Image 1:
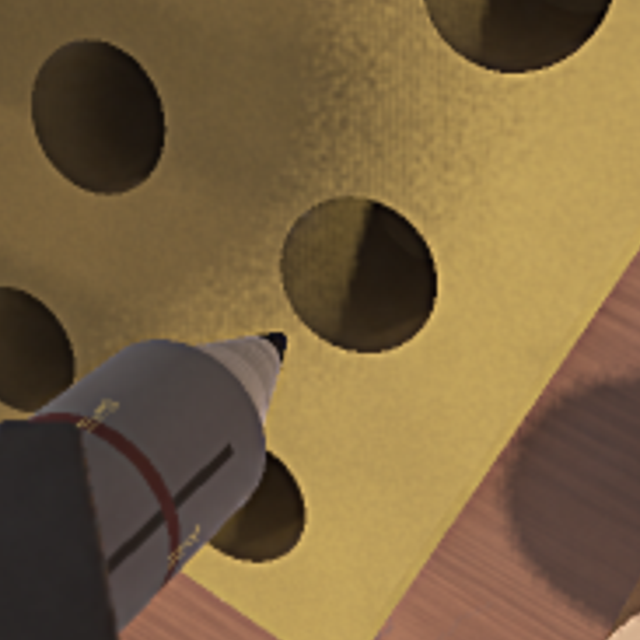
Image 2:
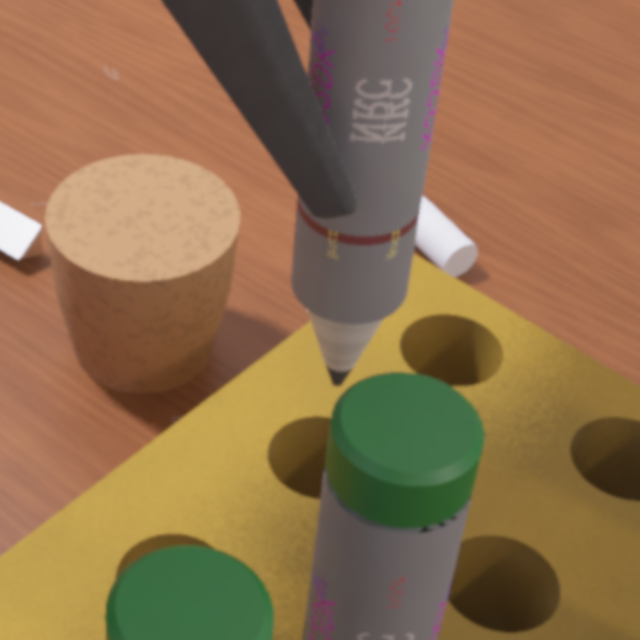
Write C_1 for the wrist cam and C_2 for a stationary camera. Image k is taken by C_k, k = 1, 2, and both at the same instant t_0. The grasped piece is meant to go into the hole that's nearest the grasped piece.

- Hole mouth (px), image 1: (356, 276)
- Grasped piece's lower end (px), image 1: (279, 340)
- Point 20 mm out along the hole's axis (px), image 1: (276, 351)
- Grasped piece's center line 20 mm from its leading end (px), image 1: (180, 427)
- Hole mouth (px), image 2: (321, 456)
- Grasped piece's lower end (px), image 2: (337, 382)
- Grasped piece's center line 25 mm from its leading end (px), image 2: (351, 261)
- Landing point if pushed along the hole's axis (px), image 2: (327, 457)
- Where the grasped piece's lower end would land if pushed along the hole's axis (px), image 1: (348, 276)
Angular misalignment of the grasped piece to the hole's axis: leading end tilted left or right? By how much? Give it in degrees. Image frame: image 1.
0°
